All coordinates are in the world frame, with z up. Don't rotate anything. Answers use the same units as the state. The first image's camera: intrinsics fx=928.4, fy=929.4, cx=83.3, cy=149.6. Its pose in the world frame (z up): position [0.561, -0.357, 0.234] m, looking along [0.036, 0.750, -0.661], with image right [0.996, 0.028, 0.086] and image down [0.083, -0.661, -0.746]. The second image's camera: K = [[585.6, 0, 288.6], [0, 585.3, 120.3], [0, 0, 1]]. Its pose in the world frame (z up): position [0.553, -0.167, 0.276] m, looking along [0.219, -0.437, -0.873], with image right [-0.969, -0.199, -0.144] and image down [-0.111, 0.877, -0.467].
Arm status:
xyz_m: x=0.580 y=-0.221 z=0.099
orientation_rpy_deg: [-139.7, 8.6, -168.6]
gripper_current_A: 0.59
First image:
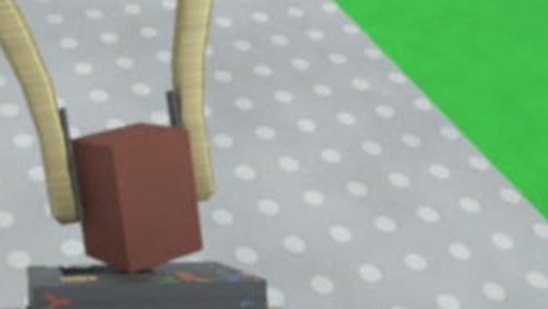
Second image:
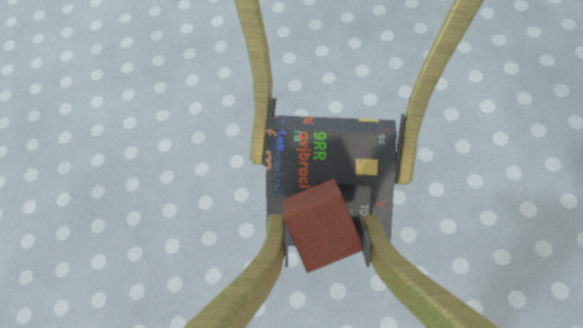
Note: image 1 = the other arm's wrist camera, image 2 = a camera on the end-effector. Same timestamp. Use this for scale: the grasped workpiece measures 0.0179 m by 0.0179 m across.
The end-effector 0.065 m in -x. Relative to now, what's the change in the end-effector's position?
x=-0.065 y=0.000 z=0.000
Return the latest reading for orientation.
[-139.7, 8.6, -168.6]
